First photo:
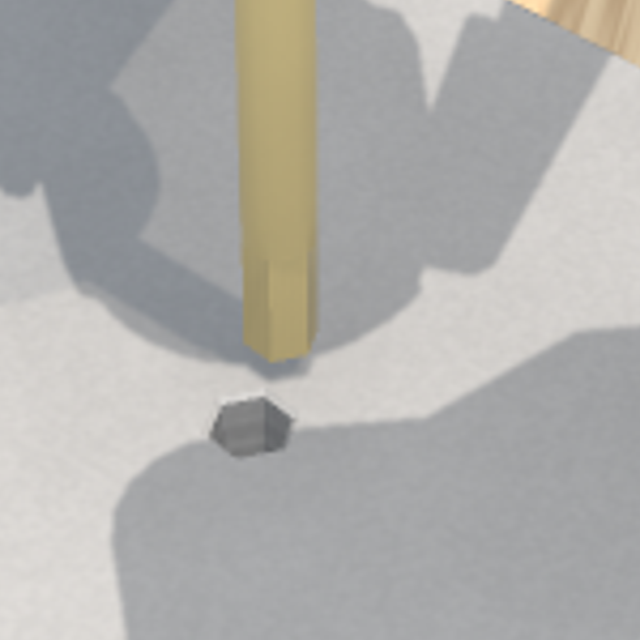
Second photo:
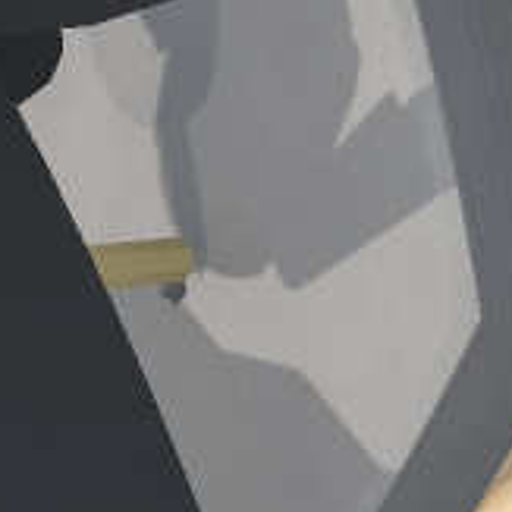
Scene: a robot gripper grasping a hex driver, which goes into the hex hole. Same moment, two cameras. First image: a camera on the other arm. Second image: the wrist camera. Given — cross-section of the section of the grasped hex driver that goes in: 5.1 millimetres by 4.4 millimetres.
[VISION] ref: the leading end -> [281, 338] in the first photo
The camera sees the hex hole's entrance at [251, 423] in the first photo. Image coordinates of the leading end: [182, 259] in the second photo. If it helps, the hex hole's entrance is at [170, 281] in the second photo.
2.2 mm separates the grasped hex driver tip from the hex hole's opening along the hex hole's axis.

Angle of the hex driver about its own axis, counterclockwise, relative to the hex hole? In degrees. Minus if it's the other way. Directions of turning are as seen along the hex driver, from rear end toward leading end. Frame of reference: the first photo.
1
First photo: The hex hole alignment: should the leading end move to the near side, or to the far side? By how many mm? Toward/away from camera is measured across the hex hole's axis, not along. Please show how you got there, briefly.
The first photo: leading end at [281, 338], hex hole at [251, 423]
The second photo: leading end at [182, 259], hex hole at [170, 281]
Let g be the gap along the axis, d the offset away from the first photo's camera, and s the offset to the right in the first photo
s ≈ 2.1 mm
In the first photo it looks 5.6 mm out along the axis: 0.67 g + 0.74 d = 5.6
In the second photo it looks -1.8 mm out along the axis: 0.76 g - 0.46 d - 0.46 s = -1.8
Solving: g = 2.2 mm, d = 5.5 mm
Answer: 5.5 mm to the near side
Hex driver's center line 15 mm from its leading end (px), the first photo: [278, 179]
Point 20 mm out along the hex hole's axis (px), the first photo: [245, 209]
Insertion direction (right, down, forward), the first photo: [-0.10, 0.75, 0.66]
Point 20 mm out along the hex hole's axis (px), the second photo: [40, 295]
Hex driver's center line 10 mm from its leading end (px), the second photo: [118, 265]
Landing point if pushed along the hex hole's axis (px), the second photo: [196, 258]
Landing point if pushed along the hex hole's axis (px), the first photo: [282, 361]
